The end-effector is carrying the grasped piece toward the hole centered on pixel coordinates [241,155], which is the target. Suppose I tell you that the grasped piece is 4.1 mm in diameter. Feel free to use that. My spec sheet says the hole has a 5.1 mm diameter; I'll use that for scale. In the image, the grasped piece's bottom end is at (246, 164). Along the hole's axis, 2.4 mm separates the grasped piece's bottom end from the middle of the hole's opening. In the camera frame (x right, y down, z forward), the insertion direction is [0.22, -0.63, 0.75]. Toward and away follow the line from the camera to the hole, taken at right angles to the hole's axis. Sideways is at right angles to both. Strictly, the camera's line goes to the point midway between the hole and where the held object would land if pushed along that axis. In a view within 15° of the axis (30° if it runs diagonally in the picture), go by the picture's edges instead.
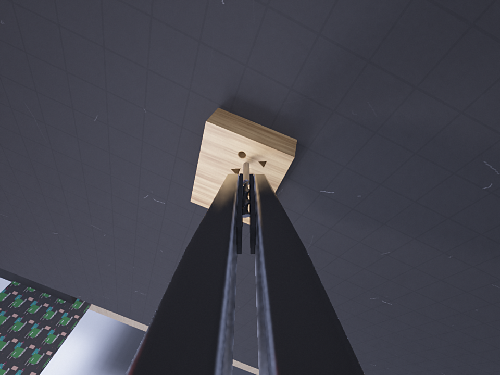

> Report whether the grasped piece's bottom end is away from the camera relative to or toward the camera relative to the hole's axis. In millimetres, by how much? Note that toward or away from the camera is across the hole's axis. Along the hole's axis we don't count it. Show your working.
Leading end at (246, 164), hole at (241, 155)
Gap along the axis ≈ 2.4 mm
Pushed straight in, it lands at (247, 162)
Its miss has a component of 4.8 px away from the camera
Scale that way ≈ 1.29 px/mm
Offset = 4.8 / 1.29 = 3.7 mm
Answer: 3.7 mm away
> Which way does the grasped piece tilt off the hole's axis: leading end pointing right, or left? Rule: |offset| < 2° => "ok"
left
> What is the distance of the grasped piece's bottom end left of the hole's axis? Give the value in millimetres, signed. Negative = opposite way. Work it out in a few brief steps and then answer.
Leading end at (246, 164), hole at (241, 155)
Gap along the axis ≈ 2.4 mm
Pushed straight in, it lands at (247, 162)
Its miss has a component of 7.9 px right
Scale that way ≈ 1.57 px/mm
Offset = 7.9 / 1.57 = 5.0 mm
Answer: -5.0
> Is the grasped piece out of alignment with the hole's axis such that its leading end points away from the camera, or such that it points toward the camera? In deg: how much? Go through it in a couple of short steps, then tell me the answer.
Leading end at (246, 164)
50 mm back along its center line: (246, 211)
If it were straight, that would be at (221, 223)
The difference has a component of 16.7 px toward the camera
At about 1.42 px/mm, that's 16.7 / 1.42 = 11.8 mm
Its rear end leans asin(11.8 / 50) = 14° that way, so its leading end points away from the camera
Answer: 14° away
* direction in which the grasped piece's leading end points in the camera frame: [-0.01, -0.51, 0.86]
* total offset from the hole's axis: 6.3 mm
